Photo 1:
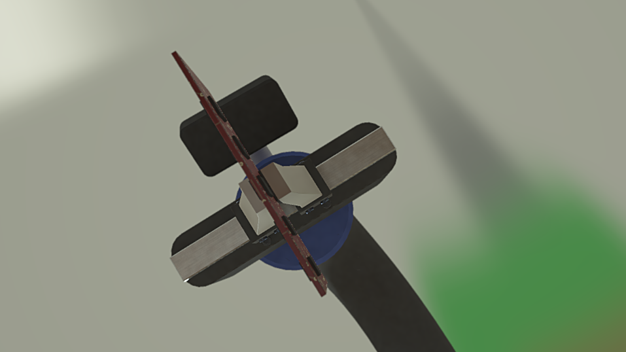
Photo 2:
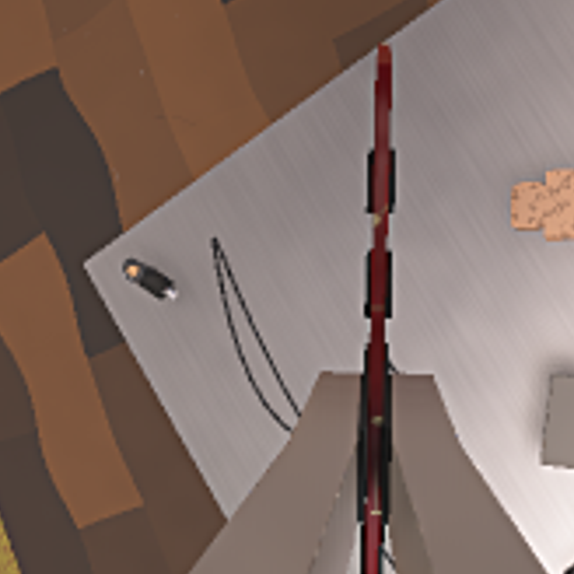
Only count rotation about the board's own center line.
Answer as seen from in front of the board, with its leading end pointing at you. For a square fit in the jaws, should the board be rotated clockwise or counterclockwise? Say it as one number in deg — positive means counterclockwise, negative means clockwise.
0
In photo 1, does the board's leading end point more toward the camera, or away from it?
toward
